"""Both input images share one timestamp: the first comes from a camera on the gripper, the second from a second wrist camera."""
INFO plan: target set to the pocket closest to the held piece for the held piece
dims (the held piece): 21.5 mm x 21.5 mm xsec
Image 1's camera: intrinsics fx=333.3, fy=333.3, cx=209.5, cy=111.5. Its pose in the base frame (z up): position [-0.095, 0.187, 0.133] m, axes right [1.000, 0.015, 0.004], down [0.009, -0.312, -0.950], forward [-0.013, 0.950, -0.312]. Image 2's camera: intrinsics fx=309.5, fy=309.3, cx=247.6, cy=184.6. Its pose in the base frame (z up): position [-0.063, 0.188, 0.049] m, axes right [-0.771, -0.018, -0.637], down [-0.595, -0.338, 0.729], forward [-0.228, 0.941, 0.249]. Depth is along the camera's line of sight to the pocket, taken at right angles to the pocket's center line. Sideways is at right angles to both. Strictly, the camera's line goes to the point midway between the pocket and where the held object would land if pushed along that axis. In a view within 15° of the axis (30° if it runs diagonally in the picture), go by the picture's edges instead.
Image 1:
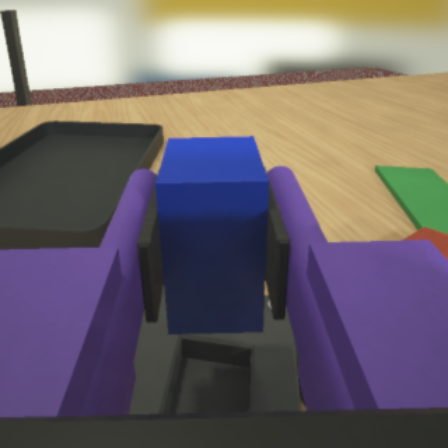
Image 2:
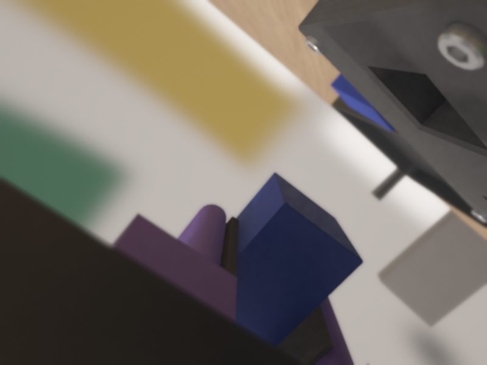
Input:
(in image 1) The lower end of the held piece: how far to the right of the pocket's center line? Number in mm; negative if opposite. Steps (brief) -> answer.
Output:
Leading end at (214, 294), pocket at (210, 378)
Gap along the axis ≈ 31.1 mm
Pushed straight in, it lands at (213, 379)
Its miss has a component of 3.4 px to the right
Scale that way ≈ 3.49 px/mm
Offset = 3.4 / 3.49 = 1.0 mm
Answer: 1.0
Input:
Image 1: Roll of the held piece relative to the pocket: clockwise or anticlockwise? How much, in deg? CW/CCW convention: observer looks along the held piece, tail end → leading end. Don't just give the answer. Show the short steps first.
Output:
Across its leading end, its midline runs from (173, 295) to (256, 293)
Matched to the pocket, that would run from (174, 290) to (257, 299)
So it's rolled about 9° anticlockwise
Answer: 9° anticlockwise
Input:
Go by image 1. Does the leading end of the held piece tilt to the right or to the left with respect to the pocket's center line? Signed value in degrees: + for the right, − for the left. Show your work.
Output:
Leading end at (214, 294)
30 mm back along its center line: (212, 193)
If it were straight, that would be at (216, 192)
The difference has a component of 3.6 px to the left
At about 4.37 px/mm, that's 3.6 / 4.37 = 0.8 mm
Its tail end leans asin(0.8 / 30) = 2° that way, so its leading end points to the right
Answer: 2
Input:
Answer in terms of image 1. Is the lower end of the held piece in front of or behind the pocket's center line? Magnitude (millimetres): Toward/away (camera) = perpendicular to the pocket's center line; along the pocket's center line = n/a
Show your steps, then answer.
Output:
Image 1: leading end at (214, 294), pocket at (210, 378)
Image 2: leading end at (314, 211), pocket at (421, 108)
Let g be the gap along the axis, d the offset away from image 1's camera, and s the offset to the right in image 1
s ≈ 1.0 mm
In image 1 it looks 16.9 mm out along the axis: 0.55 g + 0.84 d - 0.01 s = 16.9
In image 2 it looks 30.1 mm out along the axis: 0.97 g + 0.22 d - 0.11 s = 30.1
Solving: g = 31.2 mm, d = -0.3 mm
Answer: 0.3 mm in front
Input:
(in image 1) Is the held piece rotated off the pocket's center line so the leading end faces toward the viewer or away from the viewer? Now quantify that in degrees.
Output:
0°
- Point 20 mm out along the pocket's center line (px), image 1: (210, 326)
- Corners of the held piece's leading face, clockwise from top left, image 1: (176, 264), (251, 262), (263, 333), (168, 335)
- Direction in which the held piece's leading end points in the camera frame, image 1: [0.02, 0.95, 0.32]
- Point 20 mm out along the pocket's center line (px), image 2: (351, 178)
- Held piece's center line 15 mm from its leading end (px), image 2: (273, 255)
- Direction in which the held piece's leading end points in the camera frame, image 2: [0.62, -0.75, -0.25]
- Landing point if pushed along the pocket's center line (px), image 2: (418, 105)
